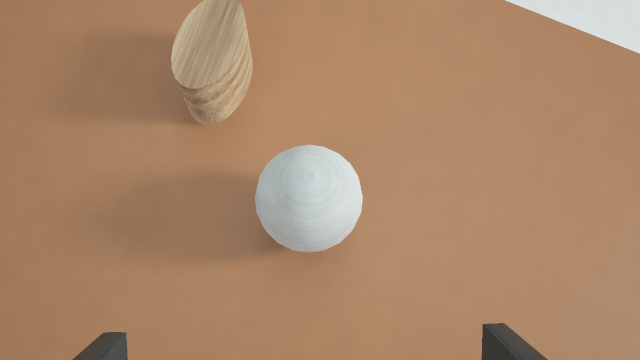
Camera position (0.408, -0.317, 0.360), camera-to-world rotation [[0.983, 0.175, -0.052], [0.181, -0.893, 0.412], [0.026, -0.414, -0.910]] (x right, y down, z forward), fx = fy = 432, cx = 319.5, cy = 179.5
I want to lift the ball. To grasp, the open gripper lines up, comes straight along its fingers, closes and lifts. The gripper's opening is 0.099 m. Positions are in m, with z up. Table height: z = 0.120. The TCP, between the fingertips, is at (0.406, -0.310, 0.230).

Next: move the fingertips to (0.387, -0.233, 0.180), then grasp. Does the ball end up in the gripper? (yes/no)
no

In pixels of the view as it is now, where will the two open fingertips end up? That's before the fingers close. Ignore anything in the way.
(189, 171) and (404, 169)

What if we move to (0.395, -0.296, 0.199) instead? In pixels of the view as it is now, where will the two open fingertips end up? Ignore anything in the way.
(145, 309) and (421, 303)
